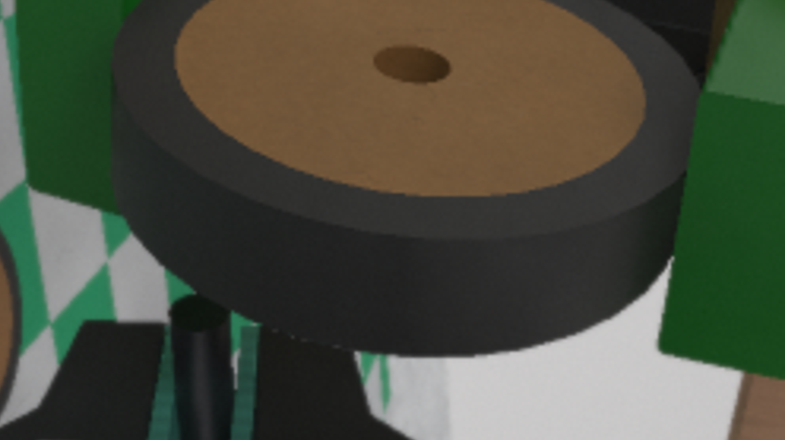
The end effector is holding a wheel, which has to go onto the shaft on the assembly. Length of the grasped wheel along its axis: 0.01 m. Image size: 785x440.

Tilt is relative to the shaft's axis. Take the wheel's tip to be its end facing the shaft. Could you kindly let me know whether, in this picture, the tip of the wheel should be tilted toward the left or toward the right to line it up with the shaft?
The tip should be tilted toward the right.

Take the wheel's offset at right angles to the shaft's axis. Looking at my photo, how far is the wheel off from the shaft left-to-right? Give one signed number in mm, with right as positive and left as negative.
+15.4 mm

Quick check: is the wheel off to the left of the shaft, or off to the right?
It's off to the right.

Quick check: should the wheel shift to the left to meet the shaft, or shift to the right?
It should shift to the left.

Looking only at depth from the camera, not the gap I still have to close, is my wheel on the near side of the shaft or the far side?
It's on the near side.
